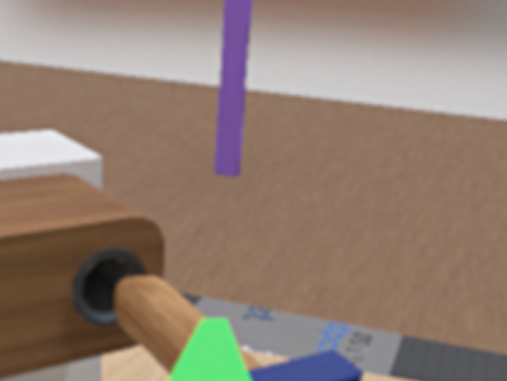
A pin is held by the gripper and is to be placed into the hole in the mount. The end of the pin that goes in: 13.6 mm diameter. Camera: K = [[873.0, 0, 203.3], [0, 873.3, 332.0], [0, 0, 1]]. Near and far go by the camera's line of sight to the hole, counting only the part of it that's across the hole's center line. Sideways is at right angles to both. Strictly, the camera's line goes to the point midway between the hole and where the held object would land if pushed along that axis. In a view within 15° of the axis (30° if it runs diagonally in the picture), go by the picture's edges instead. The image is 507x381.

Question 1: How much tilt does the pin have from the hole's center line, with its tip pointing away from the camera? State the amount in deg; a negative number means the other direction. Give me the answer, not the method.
0

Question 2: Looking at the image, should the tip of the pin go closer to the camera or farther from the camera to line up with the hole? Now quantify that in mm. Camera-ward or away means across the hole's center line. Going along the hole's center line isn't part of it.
Closer, 2.1 mm

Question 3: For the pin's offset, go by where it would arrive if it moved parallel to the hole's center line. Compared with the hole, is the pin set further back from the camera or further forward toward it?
Further back

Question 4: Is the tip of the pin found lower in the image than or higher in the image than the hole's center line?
Higher
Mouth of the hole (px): [111, 287]
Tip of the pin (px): [127, 289]
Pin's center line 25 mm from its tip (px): [180, 339]
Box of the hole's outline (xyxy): [83, 259, 137, 316]
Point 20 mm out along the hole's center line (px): [155, 321]
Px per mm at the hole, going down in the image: 4.4
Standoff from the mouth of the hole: 2.5 mm
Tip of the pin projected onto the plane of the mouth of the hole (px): [122, 285]
